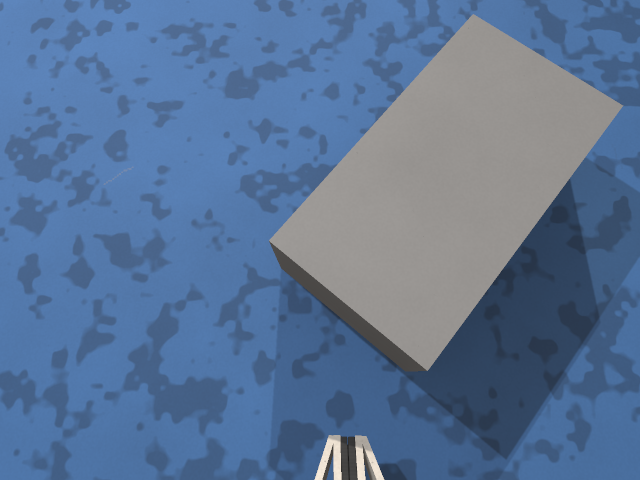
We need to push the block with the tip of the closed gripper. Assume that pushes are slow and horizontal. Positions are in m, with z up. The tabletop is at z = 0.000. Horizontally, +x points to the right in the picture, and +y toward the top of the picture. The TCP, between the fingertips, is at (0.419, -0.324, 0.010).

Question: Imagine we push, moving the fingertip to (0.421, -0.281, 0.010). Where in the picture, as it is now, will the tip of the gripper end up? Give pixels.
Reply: (351, 286)

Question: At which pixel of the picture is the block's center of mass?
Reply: (439, 193)

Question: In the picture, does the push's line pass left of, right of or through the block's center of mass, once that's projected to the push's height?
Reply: Left of it

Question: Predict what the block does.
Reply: It slides, and turns clockwise by about 5° (seen from above).
